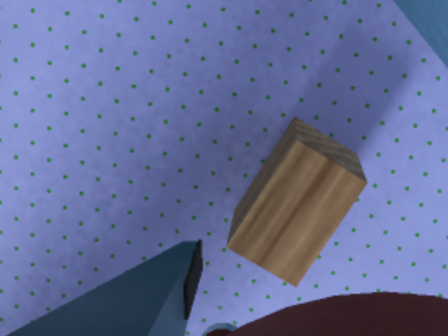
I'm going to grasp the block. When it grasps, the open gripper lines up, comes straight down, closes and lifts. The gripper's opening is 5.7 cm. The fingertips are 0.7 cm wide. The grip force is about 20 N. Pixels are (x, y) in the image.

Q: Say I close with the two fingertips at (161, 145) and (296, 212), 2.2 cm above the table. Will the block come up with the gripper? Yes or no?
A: No
